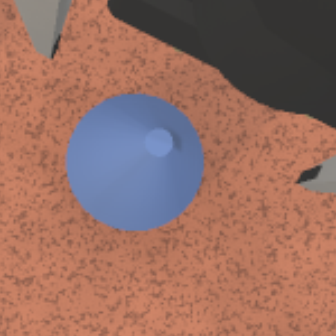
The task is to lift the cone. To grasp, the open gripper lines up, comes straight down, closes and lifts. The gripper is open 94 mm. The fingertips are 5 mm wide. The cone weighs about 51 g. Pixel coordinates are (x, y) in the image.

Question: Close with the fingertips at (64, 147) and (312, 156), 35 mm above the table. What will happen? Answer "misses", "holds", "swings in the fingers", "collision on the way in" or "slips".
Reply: holds
